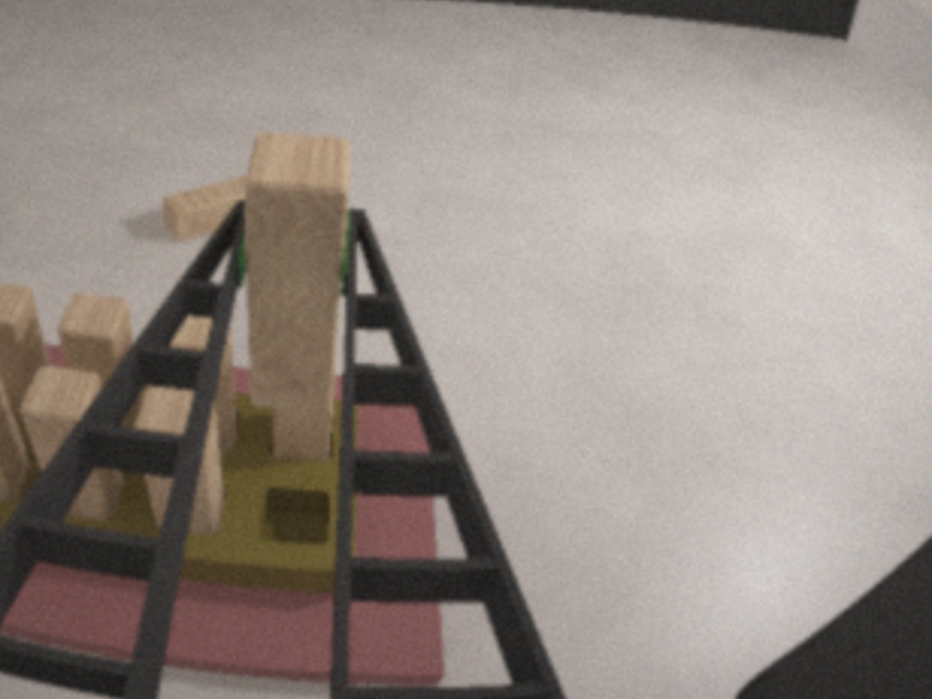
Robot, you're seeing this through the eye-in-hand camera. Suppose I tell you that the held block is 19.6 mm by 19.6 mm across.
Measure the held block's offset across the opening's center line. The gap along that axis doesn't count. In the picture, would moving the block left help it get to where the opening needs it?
No
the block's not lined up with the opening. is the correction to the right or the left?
to the right
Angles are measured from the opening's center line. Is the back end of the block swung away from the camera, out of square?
No
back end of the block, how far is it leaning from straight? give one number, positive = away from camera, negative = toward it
-2.9°
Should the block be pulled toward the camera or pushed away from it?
pushed
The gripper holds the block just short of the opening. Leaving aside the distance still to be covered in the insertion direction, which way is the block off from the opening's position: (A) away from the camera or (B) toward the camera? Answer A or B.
B
